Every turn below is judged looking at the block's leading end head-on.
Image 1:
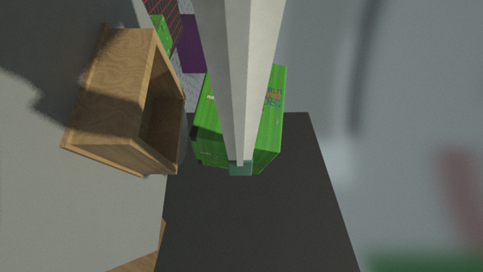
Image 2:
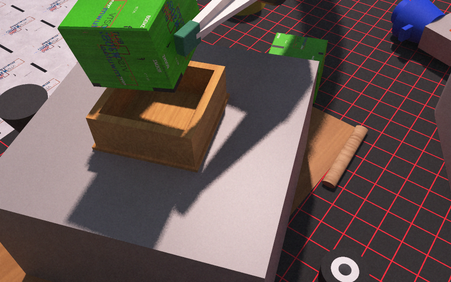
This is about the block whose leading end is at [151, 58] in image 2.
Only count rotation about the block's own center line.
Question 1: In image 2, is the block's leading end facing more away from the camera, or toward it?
Away
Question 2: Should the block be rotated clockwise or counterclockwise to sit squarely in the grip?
Counterclockwise
